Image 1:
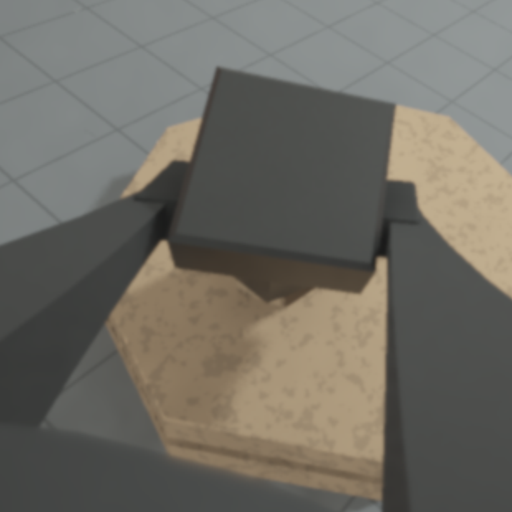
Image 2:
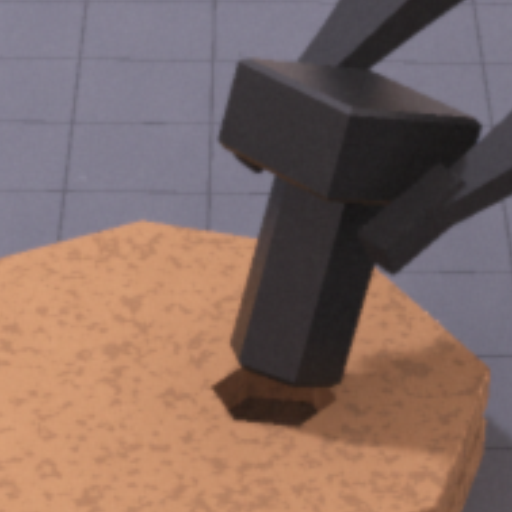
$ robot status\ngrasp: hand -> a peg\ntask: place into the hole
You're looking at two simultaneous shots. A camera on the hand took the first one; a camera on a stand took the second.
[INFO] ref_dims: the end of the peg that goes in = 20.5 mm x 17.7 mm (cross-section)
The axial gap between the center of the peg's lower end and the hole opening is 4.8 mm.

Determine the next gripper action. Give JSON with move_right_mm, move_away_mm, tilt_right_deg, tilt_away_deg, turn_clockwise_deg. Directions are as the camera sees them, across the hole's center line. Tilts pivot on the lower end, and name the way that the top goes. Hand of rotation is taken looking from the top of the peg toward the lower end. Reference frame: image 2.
{"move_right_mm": -1.4, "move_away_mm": 0.0, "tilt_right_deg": -13, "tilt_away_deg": -17, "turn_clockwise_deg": -16}

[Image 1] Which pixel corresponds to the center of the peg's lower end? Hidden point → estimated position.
[276, 256]

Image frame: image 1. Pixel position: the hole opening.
[280, 266]

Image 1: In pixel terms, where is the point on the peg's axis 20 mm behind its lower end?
[281, 226]

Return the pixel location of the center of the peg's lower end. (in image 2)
[283, 369]

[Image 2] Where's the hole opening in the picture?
[273, 393]

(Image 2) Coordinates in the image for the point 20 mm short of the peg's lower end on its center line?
[314, 256]

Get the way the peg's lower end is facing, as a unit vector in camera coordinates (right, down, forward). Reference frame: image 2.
[-0.22, 0.91, 0.34]

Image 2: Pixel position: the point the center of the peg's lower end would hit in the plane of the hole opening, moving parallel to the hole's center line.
[282, 393]

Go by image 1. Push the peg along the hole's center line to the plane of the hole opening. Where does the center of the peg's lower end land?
[275, 270]
